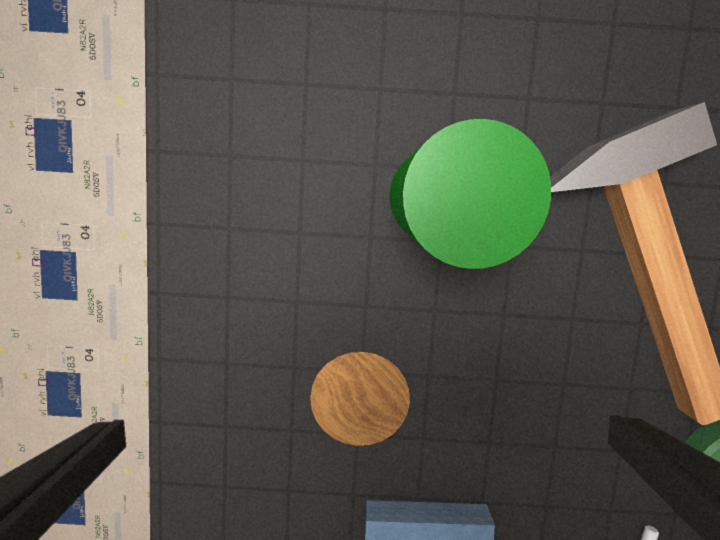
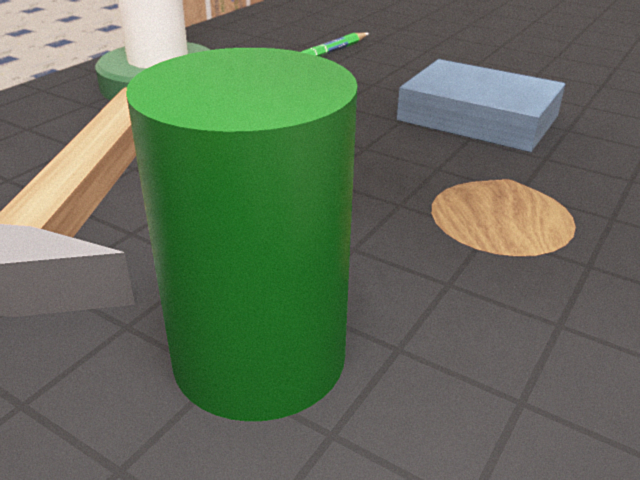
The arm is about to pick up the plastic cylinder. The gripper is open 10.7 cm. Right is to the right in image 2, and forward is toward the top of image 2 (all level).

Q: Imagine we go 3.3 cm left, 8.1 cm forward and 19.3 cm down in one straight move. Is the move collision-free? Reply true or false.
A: true
